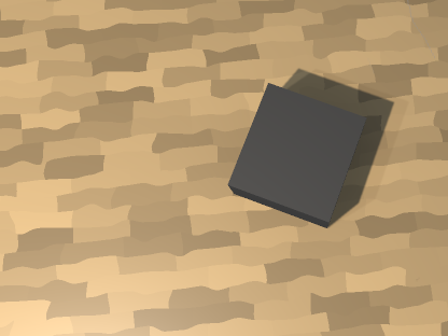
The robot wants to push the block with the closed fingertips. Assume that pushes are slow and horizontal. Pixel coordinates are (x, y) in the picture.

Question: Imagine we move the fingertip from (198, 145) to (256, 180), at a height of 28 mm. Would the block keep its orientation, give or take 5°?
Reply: No.
